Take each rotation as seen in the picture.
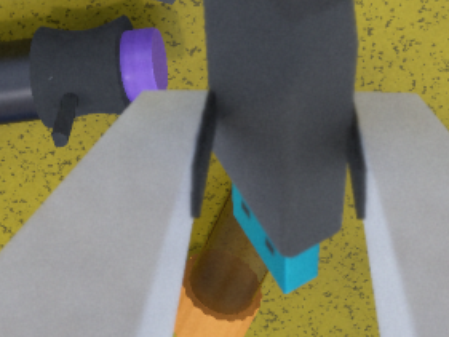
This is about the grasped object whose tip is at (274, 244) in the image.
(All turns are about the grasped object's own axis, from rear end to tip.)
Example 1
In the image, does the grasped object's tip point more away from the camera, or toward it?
Away
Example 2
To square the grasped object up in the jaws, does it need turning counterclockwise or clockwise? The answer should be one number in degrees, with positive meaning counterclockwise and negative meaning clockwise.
-32
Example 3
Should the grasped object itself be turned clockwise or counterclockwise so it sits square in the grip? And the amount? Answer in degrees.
Clockwise, 32°
